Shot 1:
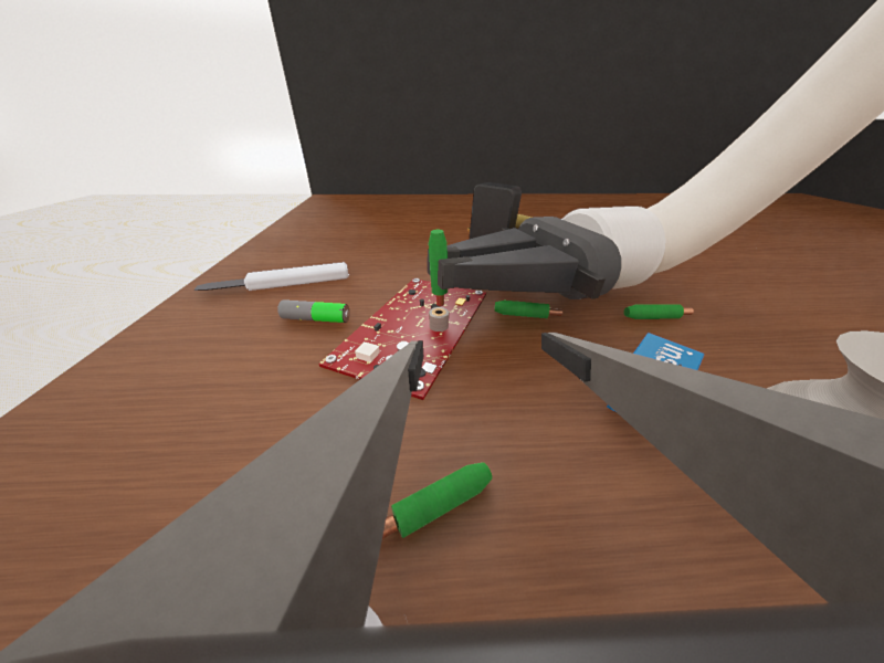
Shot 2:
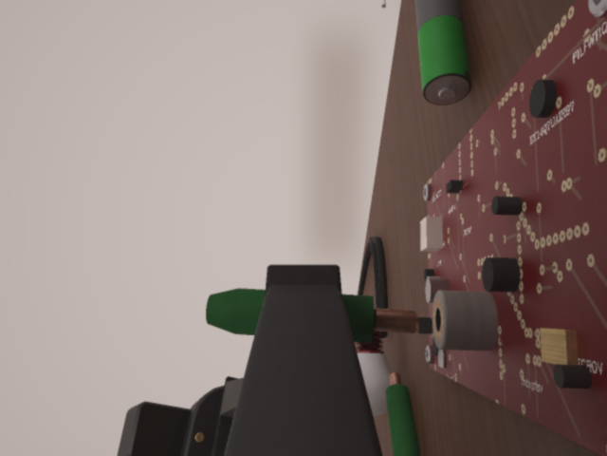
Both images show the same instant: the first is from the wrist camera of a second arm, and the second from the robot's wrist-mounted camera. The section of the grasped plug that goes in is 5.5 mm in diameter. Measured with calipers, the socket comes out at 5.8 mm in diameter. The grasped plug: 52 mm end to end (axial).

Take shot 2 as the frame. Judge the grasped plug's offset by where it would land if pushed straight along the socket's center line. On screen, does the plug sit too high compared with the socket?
No

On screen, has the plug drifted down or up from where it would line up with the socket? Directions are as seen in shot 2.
Down

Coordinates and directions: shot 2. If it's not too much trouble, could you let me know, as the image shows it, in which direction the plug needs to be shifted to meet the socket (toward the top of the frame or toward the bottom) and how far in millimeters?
Toward the top of the frame, 1 mm

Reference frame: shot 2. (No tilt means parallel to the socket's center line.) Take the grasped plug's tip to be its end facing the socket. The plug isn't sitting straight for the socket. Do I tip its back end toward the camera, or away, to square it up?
Toward

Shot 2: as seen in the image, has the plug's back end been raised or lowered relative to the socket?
it's been raised.
